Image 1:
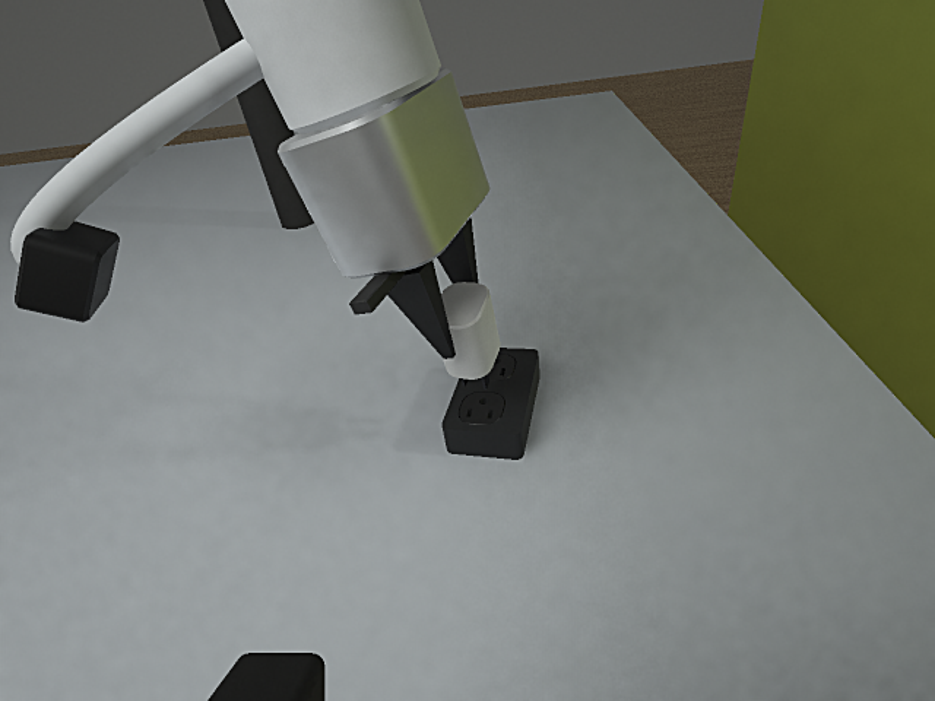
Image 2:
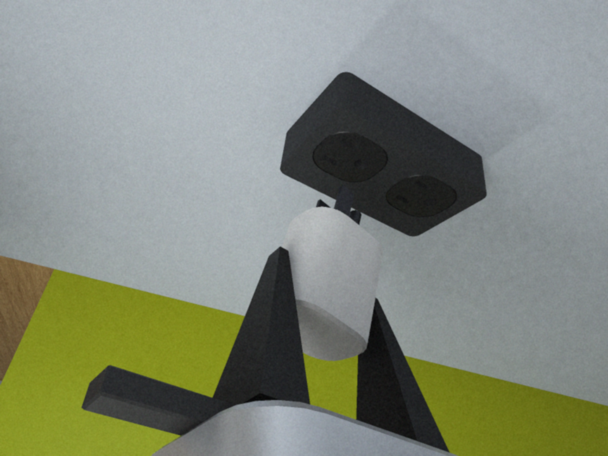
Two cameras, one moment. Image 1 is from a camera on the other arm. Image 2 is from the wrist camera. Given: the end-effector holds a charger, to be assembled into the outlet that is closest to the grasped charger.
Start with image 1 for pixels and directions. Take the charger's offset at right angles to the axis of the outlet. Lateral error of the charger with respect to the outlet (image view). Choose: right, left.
Right

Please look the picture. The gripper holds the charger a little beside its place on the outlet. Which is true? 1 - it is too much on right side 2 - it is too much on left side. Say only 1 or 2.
1

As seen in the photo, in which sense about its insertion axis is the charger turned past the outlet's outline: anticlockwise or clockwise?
clockwise

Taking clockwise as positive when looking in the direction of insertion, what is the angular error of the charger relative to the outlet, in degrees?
7°

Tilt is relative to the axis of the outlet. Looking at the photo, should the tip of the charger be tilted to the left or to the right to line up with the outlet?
To the left.

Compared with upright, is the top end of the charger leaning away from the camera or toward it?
toward
